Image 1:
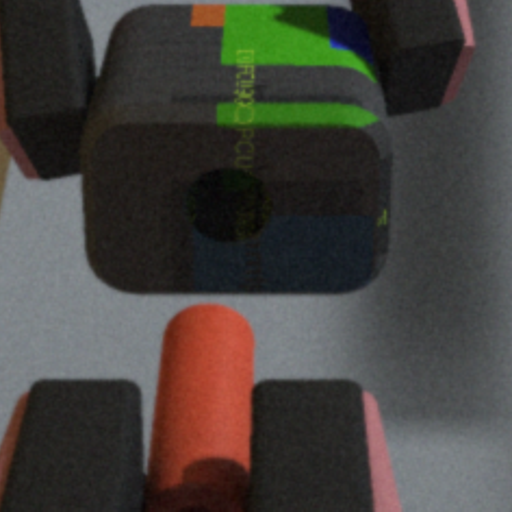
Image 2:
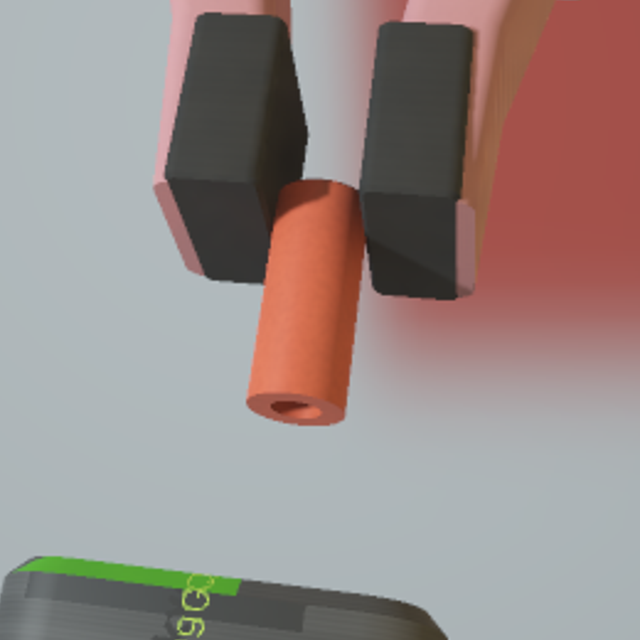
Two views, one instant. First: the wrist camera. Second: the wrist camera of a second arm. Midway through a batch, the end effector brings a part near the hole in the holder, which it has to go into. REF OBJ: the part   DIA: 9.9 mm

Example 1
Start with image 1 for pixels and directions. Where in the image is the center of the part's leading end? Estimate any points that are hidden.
(208, 341)

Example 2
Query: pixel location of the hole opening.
(227, 207)

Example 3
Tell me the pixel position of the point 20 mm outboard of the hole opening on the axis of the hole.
(221, 320)

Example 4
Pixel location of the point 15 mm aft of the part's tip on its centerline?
(200, 452)

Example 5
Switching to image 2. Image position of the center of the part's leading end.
(295, 409)

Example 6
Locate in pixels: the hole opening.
(246, 606)

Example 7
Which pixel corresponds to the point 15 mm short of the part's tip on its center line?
(314, 271)

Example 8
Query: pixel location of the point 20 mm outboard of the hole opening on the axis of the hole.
(278, 391)

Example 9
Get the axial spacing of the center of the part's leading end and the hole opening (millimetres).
19.4

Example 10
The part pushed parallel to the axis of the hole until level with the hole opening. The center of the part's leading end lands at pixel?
(267, 615)

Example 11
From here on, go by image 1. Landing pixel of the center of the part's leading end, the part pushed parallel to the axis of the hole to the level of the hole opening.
(216, 229)

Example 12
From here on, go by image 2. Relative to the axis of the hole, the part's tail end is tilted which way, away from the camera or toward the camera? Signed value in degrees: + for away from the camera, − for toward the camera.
0

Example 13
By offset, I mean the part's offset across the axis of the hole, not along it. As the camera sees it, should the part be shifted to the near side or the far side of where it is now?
the near side

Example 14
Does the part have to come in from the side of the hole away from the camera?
Yes

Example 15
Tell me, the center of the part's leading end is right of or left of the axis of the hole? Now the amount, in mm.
1.9 mm right

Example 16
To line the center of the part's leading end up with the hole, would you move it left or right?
Left
